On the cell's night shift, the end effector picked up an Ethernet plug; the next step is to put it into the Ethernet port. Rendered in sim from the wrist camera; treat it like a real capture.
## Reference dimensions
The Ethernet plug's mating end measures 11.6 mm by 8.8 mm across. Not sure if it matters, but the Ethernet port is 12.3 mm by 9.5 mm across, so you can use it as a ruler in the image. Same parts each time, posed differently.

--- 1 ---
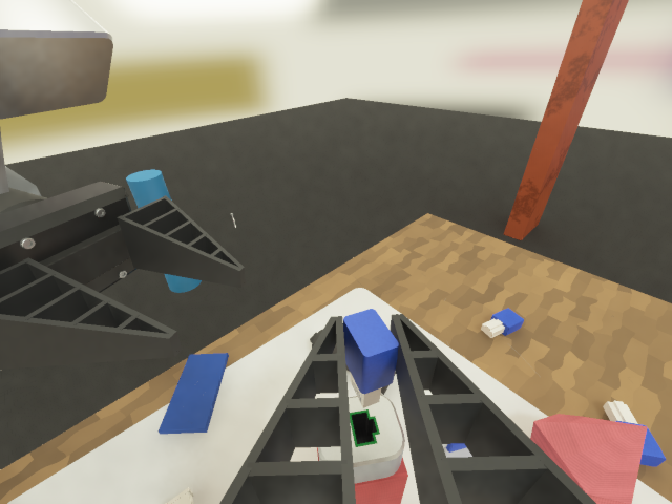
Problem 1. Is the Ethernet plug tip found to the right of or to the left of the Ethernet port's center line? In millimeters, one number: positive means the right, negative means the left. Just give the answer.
0
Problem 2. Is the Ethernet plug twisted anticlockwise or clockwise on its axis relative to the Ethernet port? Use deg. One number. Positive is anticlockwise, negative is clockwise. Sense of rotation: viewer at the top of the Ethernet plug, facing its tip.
12
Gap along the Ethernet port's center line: 28 mm

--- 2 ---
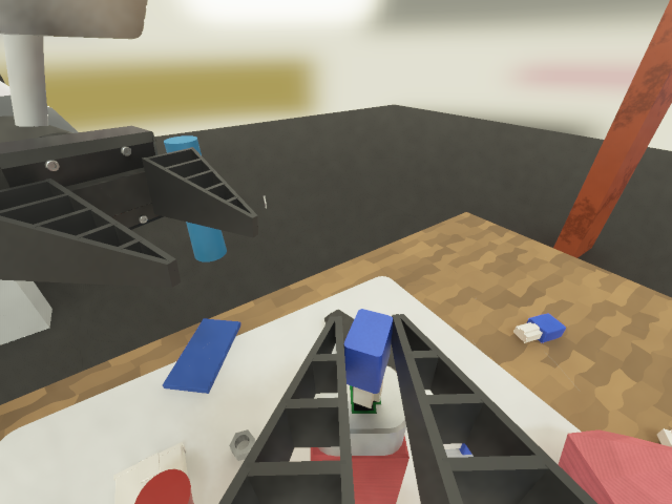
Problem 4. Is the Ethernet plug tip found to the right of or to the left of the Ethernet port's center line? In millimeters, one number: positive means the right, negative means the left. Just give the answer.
1
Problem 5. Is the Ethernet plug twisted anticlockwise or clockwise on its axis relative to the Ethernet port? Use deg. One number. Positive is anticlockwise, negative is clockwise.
-22
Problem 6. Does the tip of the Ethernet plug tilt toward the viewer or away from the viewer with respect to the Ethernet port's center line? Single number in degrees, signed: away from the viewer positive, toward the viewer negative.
1
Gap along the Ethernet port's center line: 3 mm

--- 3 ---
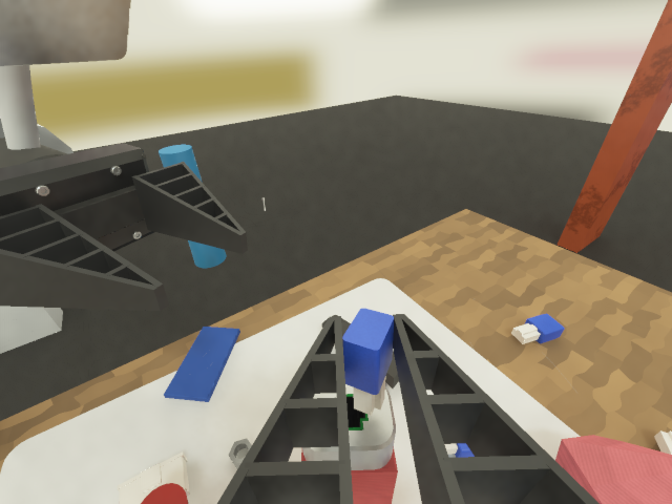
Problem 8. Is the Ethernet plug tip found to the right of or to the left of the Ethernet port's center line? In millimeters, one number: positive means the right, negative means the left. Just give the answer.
7
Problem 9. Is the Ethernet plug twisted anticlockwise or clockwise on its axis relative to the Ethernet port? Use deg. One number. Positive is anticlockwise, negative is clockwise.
-27
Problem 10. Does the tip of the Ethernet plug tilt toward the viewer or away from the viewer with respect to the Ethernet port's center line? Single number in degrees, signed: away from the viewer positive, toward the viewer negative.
-7
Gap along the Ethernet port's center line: 11 mm
